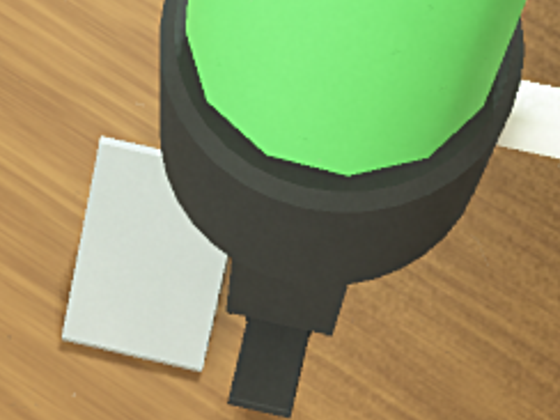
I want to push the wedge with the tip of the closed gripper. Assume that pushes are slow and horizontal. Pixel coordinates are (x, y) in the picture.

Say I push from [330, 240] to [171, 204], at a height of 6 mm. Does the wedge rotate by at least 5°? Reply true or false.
true
